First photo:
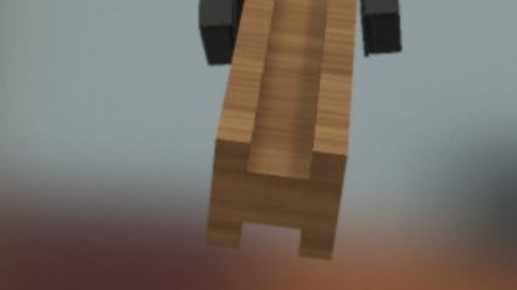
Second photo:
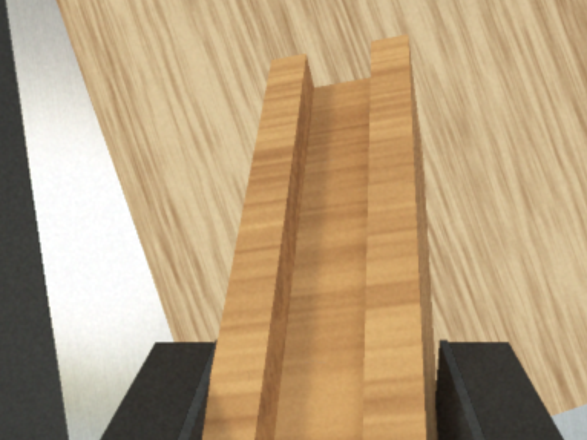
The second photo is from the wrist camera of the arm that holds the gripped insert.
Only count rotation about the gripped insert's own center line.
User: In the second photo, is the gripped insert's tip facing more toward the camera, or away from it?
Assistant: away
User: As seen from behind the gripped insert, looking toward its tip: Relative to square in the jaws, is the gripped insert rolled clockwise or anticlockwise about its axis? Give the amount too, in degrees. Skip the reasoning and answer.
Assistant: anticlockwise, 12 degrees
